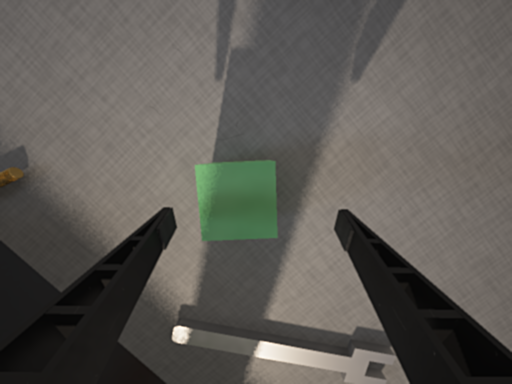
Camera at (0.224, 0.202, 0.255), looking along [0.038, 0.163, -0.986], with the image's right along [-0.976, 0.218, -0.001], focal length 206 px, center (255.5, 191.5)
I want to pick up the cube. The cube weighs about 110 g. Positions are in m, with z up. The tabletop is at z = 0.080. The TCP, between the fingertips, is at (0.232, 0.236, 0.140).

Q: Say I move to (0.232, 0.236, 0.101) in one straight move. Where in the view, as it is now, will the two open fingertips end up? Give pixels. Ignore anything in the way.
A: (194, 203) and (316, 204)

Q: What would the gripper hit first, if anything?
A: Nothing

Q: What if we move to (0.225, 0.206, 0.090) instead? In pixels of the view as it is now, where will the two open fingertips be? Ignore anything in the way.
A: (197, 161) and (314, 163)
